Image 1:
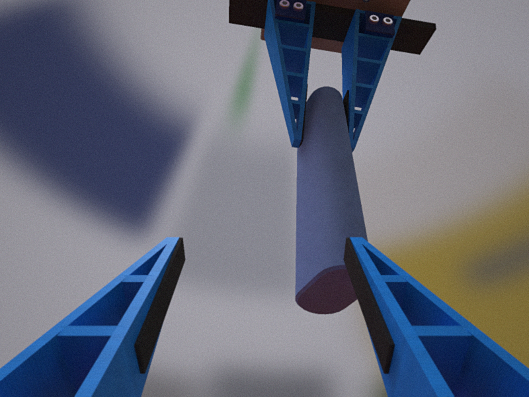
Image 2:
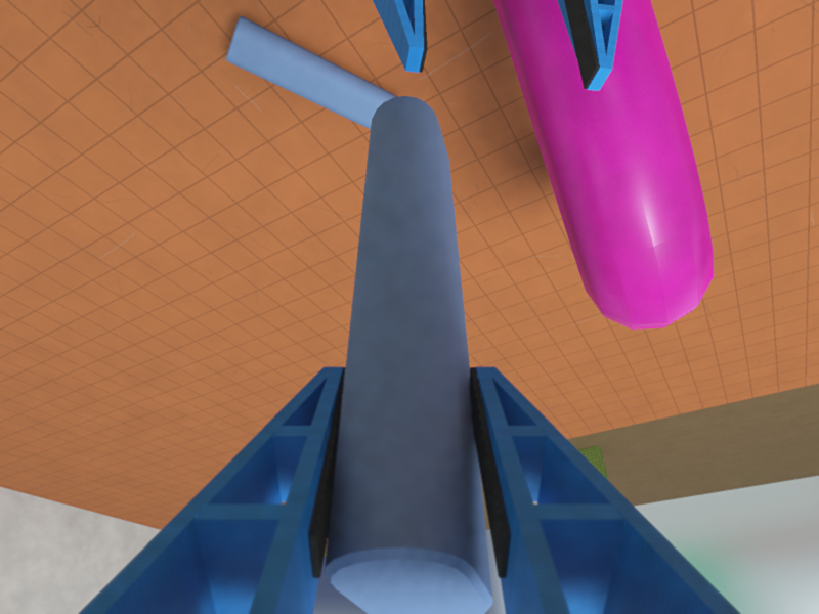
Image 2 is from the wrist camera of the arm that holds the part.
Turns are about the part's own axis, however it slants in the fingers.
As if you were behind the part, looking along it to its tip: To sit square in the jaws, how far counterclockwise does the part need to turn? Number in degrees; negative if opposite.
-17
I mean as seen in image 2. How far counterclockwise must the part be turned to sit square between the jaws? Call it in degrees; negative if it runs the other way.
-17
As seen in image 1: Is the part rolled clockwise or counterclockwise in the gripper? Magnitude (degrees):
Clockwise, 17 degrees
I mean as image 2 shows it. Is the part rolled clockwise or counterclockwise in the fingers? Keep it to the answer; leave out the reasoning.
Counterclockwise
